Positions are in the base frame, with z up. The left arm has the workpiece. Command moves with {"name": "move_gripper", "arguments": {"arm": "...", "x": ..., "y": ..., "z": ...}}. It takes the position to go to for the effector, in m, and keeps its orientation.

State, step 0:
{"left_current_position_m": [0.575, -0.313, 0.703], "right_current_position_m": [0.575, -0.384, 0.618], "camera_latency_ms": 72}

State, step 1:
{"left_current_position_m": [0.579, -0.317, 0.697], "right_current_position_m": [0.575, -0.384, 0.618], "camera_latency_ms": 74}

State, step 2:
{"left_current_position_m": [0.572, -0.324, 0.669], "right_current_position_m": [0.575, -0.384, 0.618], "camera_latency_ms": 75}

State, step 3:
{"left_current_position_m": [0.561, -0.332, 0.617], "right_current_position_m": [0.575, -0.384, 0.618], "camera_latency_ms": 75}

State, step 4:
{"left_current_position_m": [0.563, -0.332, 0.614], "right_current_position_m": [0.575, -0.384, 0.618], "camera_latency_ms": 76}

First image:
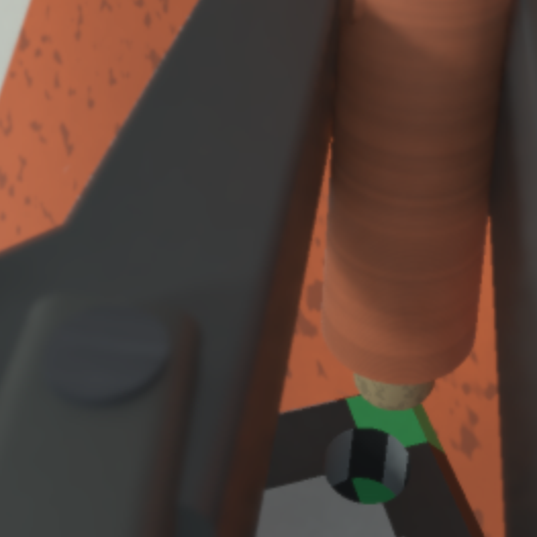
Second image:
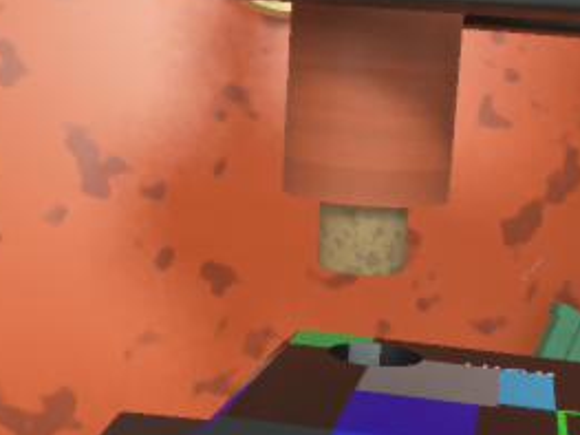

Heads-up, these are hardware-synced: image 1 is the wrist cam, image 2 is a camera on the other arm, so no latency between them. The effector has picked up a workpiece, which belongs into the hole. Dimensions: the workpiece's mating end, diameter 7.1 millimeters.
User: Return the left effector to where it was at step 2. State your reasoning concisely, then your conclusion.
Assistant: Now at [0.563, -0.332, 0.614]
Move by [0.009, 0.008, 0.055]
x: 0.563 + 0.009 = 0.572
y: -0.332 + 0.008 = -0.324
z: 0.614 + 0.055 = 0.669
Answer: {"name": "move_gripper", "arguments": {"arm": "left", "x": 0.572, "y": -0.324, "z": 0.669}}
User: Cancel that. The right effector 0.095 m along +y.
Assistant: {"name": "move_gripper", "arguments": {"arm": "right", "x": 0.575, "y": -0.289, "z": 0.618}}
